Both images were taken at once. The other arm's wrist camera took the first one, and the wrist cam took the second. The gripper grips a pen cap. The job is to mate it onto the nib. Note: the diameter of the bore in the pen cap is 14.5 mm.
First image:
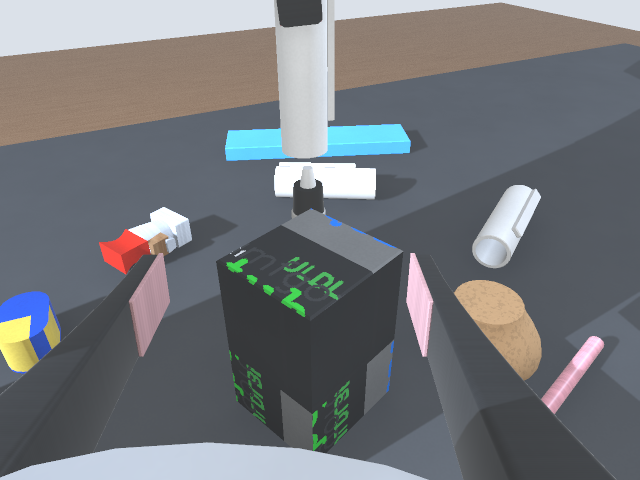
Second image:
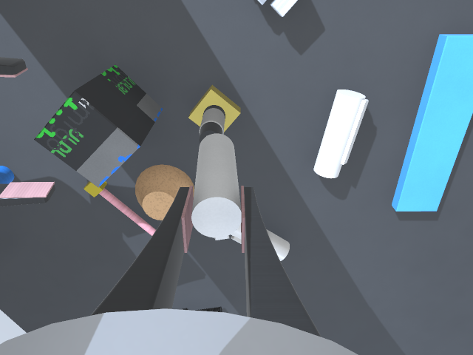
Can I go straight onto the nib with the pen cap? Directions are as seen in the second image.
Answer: Not yet. Tilt the pen cap's rear end 3° left, pivoting on its leading end. Move the pen cap 4.2 mm left and 1.4 mm away from the camera. Then slide it straight on.

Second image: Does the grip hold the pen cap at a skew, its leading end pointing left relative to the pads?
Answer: yes
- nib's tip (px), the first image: x=307, y=167
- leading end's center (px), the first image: x=304, y=150
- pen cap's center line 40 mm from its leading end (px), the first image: x=301, y=42
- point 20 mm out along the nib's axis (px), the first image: x=306, y=118
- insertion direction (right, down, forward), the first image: [0.01, 0.83, 0.56]
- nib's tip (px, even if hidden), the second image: x=209, y=146
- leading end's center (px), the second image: x=216, y=149
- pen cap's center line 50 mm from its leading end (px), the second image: x=216, y=205
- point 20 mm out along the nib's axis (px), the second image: x=205, y=164
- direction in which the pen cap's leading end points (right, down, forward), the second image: [-0.05, -0.50, 0.87]
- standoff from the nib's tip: 5.4 mm
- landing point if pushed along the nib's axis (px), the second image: x=217, y=145
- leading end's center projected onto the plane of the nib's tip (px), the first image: x=305, y=162

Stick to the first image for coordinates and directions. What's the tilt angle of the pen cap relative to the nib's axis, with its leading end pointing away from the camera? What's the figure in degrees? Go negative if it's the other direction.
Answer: -3

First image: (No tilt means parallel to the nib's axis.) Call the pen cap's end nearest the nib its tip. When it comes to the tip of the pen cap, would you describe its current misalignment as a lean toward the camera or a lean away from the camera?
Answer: Toward
